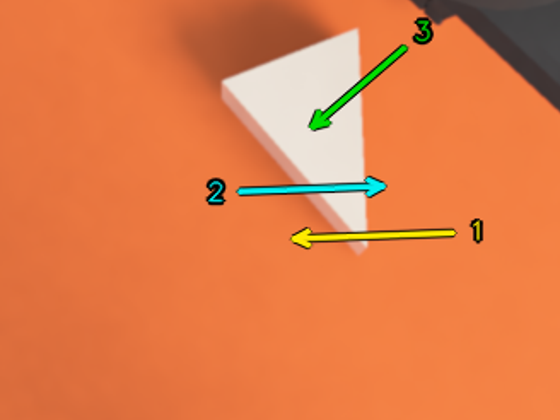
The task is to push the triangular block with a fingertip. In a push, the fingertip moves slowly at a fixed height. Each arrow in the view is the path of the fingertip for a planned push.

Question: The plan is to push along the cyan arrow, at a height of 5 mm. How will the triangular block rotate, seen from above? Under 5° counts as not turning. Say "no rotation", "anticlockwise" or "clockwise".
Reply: anticlockwise
